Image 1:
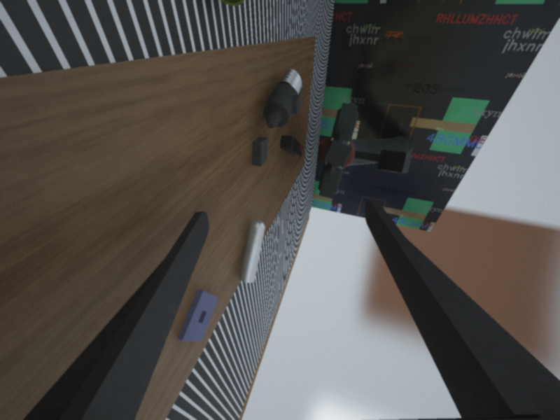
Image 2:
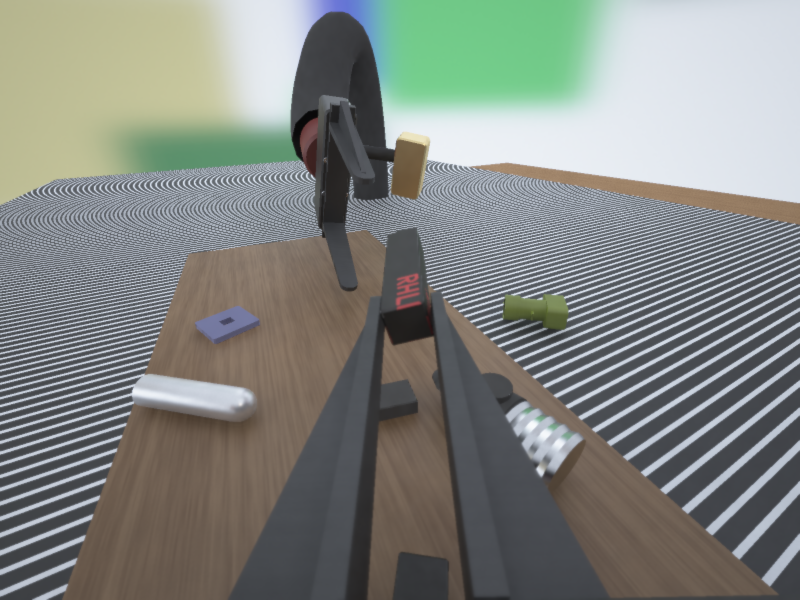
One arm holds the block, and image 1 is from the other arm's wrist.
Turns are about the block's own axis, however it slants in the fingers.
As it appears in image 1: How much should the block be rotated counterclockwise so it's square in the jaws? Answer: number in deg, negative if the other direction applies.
+12
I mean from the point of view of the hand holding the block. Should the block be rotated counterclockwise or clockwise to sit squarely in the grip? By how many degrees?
12° clockwise
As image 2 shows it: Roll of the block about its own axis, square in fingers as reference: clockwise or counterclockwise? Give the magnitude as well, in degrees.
12° counterclockwise
